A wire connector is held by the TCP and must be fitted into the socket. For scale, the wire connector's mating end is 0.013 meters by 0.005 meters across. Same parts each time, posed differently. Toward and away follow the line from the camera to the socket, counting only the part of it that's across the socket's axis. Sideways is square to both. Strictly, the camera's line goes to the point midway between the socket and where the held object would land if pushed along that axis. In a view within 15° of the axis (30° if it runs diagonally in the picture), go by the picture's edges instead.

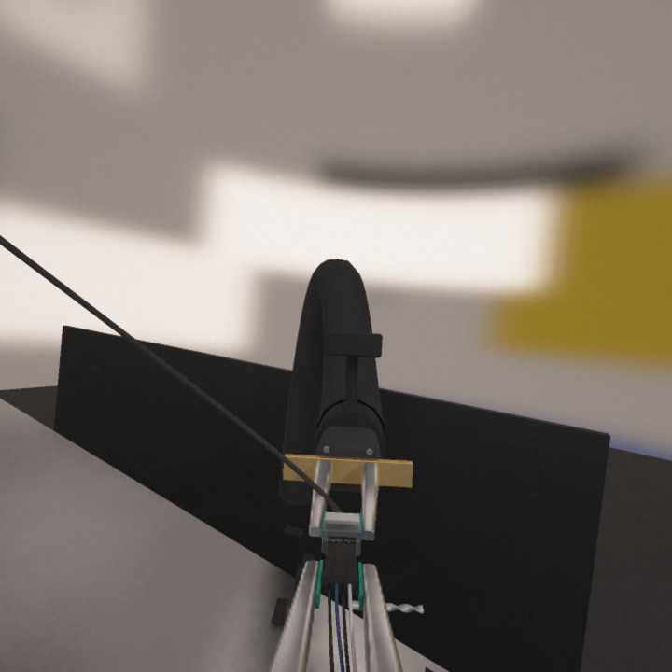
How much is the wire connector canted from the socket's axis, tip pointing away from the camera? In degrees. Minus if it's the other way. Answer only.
0
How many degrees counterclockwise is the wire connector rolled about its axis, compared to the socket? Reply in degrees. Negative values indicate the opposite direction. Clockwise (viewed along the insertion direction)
0
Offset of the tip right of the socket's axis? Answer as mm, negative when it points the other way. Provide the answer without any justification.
0.0
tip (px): (341, 548)
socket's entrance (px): (341, 542)
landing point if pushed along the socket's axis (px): (341, 542)
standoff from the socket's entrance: 5.6 mm

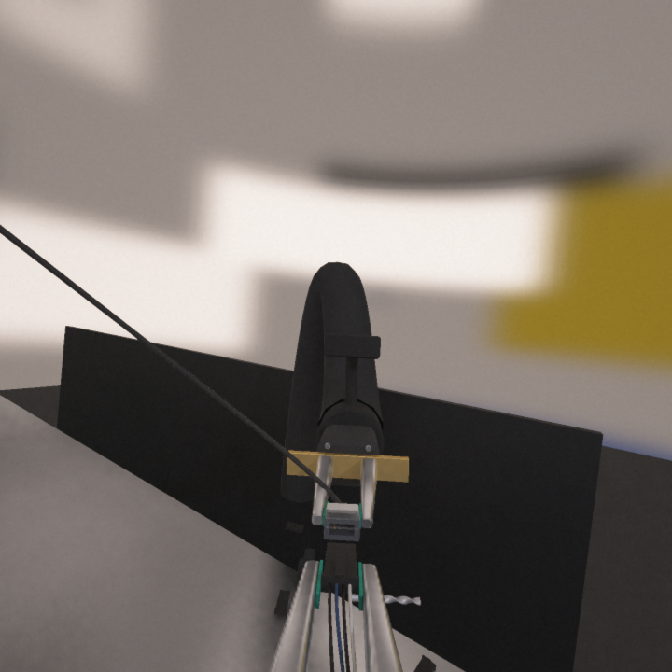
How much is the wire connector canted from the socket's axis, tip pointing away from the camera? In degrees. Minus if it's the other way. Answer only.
0
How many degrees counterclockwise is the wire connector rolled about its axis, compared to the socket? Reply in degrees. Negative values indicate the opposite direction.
0
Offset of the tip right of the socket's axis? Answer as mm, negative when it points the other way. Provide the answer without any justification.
0.0
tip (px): (341, 548)
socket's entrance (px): (341, 529)
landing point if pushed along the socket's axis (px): (341, 529)
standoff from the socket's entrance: 20.3 mm

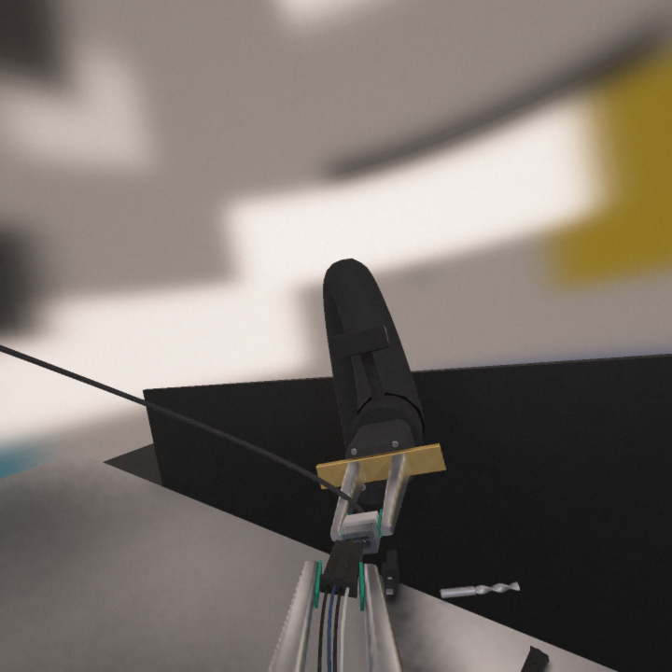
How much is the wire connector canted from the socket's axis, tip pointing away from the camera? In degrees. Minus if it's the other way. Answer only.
-1
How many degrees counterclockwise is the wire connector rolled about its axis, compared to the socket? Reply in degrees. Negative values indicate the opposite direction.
-15
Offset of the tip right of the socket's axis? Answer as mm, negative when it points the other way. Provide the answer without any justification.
-2.8
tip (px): (349, 546)
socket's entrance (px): (356, 543)
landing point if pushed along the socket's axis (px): (353, 535)
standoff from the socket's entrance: 10.8 mm

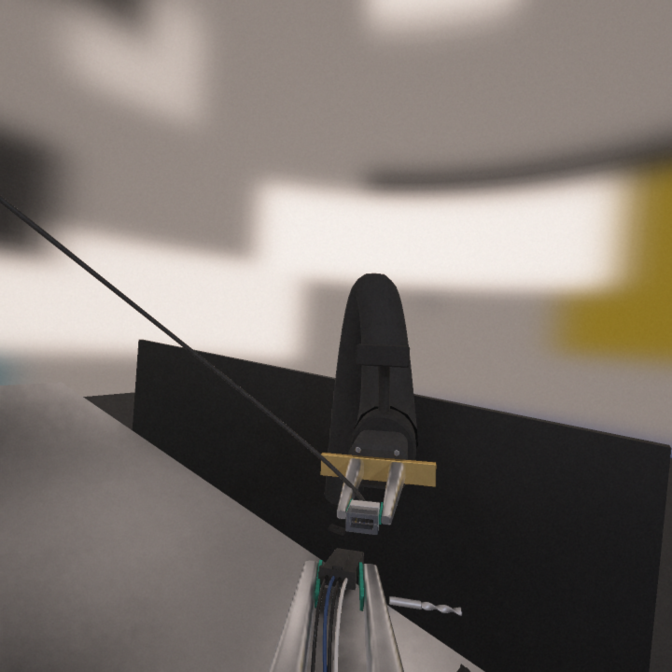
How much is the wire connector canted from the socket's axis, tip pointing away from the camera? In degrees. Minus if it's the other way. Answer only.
8
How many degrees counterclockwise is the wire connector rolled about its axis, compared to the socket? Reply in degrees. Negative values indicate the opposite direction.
0
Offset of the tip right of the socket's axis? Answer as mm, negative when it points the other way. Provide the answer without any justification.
-1.4
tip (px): (349, 556)
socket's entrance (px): (361, 523)
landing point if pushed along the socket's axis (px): (359, 521)
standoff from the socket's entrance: 41.2 mm

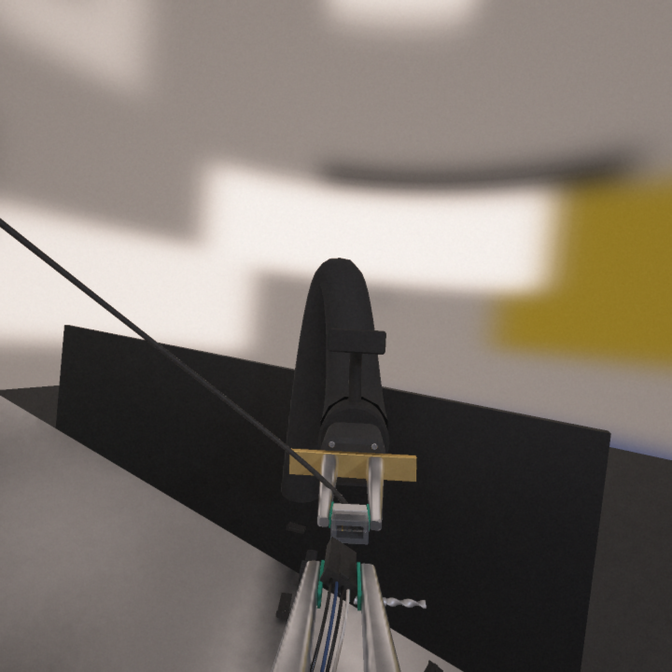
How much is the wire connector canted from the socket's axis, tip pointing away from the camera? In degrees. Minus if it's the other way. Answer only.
0
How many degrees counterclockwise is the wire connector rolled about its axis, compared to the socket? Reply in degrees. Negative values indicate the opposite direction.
-29
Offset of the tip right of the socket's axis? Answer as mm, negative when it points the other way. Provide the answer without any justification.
-4.0
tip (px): (341, 548)
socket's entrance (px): (349, 532)
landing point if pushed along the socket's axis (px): (341, 539)
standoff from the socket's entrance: 9.3 mm

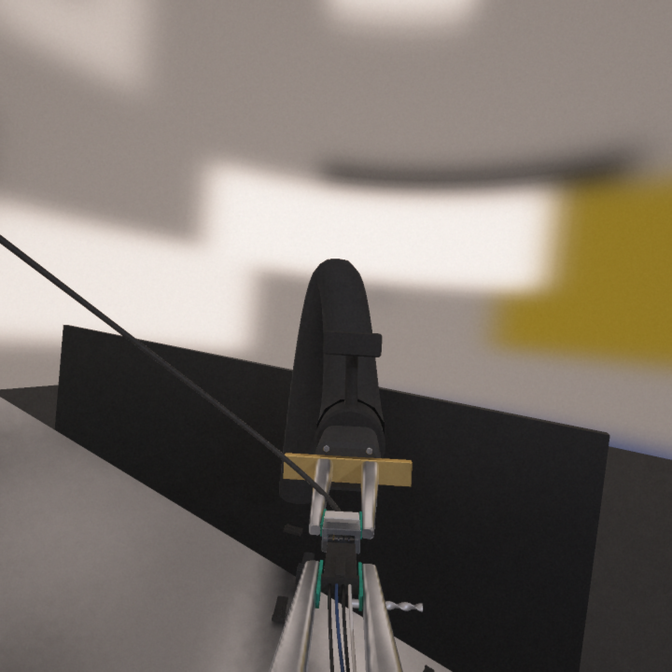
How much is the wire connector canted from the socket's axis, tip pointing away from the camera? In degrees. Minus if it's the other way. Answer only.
0
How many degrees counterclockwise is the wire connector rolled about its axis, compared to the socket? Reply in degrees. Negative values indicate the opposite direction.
0
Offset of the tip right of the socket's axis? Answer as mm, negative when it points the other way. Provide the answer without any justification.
0.3
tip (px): (341, 548)
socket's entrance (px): (341, 541)
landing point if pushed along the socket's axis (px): (341, 541)
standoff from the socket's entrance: 7.1 mm

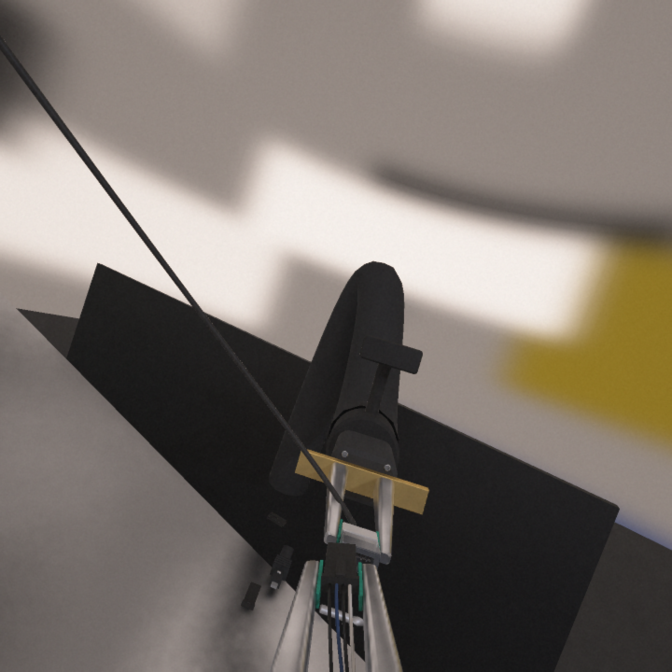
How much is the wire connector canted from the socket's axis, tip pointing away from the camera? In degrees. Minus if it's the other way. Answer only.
0
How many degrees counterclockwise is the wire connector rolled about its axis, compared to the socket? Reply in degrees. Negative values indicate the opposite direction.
13
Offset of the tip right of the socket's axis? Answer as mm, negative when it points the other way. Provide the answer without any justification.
-7.8
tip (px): (341, 548)
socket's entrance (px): (358, 560)
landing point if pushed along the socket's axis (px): (341, 548)
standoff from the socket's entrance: 0.2 mm

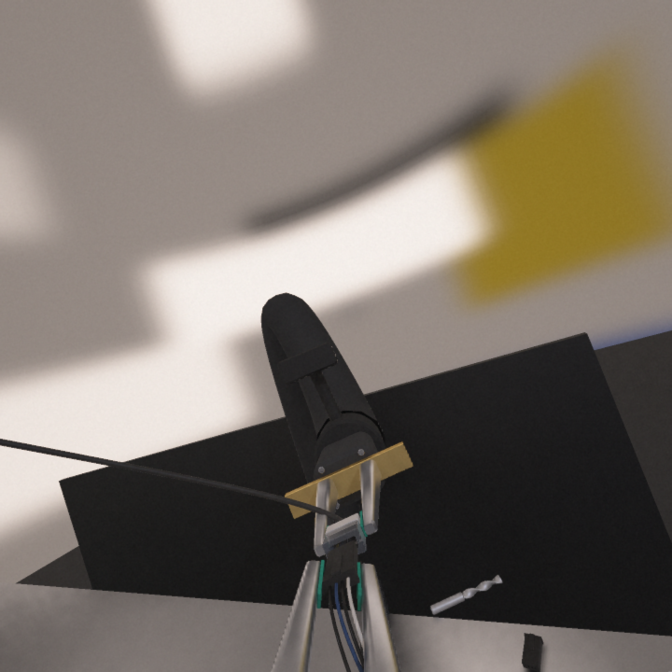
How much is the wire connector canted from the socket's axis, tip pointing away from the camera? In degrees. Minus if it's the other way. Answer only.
0
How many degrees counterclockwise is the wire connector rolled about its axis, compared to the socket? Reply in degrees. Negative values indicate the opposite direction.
0
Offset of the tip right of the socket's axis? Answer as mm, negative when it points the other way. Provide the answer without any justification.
-0.1
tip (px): (343, 551)
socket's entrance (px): (343, 547)
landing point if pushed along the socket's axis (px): (343, 547)
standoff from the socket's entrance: 3.3 mm
